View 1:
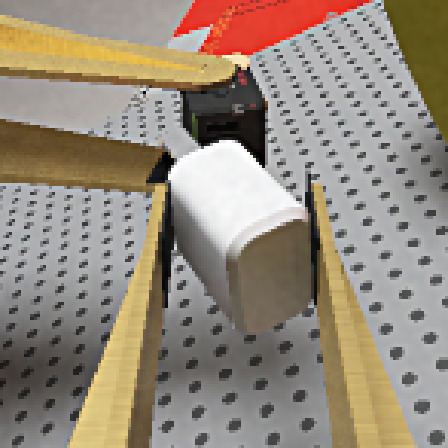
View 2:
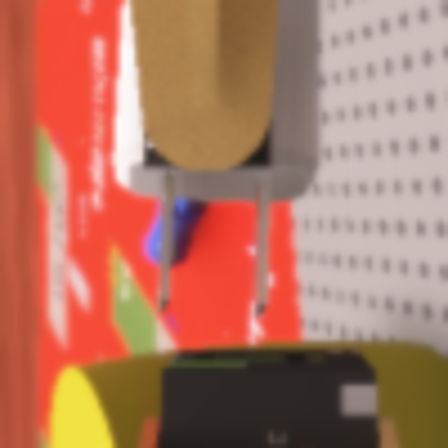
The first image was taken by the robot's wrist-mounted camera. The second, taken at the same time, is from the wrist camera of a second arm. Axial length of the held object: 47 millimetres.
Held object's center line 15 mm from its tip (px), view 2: [215, 201]
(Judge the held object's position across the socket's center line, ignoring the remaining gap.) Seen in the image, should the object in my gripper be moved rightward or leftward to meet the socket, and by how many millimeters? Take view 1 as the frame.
Rightward, 12 mm
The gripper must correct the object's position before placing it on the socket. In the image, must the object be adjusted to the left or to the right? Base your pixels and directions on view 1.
To the right
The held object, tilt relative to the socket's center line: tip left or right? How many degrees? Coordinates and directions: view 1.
Left, 17 deg
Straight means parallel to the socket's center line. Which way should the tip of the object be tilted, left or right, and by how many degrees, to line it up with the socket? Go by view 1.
Right, 17 degrees
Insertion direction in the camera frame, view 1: [-0.19, -0.38, 0.90]
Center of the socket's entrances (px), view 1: [223, 150]
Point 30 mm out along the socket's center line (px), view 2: [250, 143]
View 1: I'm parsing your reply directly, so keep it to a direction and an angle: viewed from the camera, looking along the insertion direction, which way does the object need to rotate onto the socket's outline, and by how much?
clockwise 6°
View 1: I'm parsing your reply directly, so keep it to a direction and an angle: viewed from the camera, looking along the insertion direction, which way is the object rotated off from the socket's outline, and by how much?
counterclockwise 6°
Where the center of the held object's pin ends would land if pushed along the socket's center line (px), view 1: [169, 139]
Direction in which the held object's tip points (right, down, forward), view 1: [-0.48, -0.35, 0.80]
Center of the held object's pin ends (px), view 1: [173, 156]
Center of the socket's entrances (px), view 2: [250, 356]
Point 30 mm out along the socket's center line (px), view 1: [249, 225]
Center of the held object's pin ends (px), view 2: [211, 310]
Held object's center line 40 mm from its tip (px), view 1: [259, 257]
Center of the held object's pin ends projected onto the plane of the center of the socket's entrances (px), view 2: [211, 367]
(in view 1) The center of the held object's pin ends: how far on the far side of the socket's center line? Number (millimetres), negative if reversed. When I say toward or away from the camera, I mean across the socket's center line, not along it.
-8
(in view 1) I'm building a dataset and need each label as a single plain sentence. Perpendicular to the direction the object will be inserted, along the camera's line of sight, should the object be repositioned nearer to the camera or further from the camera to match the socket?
It should be repositioned further from the camera.
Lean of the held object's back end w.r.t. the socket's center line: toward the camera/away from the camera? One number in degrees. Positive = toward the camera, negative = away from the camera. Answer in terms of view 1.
-5
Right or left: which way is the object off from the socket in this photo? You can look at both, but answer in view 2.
It's off to the left.
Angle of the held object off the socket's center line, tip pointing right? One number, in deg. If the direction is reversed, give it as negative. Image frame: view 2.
-1
